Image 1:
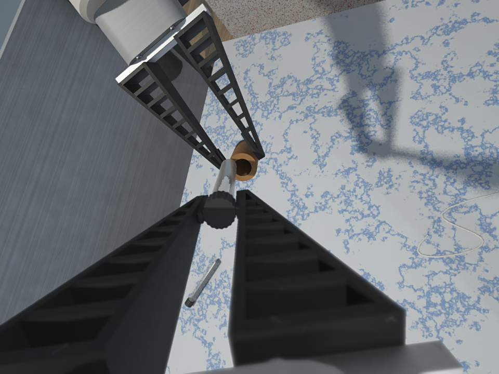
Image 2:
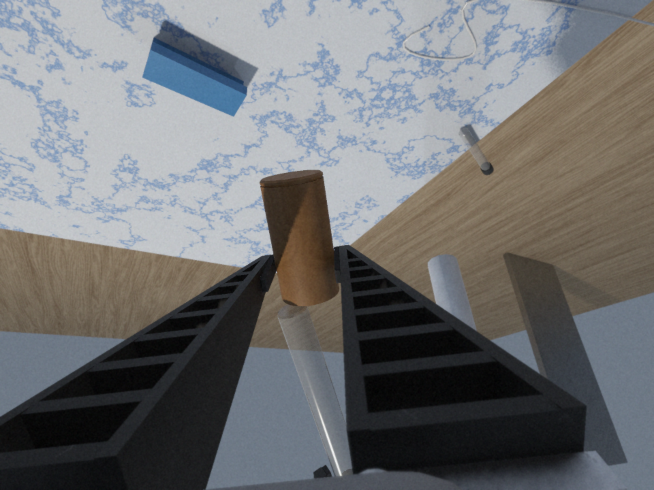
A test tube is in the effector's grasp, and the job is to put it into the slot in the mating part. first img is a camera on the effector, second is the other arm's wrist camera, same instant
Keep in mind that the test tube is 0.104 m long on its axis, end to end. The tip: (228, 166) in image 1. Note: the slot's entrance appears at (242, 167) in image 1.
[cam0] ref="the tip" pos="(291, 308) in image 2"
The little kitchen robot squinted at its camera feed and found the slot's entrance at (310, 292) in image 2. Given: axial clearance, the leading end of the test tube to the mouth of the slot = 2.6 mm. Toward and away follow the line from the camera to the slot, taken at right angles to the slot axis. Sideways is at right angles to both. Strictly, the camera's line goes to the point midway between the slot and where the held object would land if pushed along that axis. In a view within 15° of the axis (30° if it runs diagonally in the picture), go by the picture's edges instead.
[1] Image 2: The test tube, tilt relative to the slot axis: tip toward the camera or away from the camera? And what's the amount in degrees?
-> 3 degrees away

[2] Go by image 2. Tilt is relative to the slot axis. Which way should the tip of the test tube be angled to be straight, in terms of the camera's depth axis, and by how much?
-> Toward the camera, 3°

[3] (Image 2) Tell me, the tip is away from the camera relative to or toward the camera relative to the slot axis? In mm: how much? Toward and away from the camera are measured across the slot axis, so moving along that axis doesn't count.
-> 6.3 mm toward

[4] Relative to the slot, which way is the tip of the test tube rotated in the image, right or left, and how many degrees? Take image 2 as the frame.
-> Left, 8 degrees

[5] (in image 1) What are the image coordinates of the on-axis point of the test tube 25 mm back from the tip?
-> (227, 173)

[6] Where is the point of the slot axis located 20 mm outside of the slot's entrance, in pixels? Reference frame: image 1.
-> (239, 176)

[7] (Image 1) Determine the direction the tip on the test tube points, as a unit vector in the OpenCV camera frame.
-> [-0.03, -0.27, 0.96]

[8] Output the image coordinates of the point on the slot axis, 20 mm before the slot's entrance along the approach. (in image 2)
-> (317, 333)

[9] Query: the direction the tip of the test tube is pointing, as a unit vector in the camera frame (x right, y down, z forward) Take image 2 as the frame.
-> [-0.28, -0.93, -0.25]

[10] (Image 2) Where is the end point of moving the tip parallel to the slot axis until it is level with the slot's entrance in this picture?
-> (290, 302)

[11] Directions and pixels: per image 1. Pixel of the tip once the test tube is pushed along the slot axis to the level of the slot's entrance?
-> (229, 165)

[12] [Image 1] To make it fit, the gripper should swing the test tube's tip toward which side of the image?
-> Right
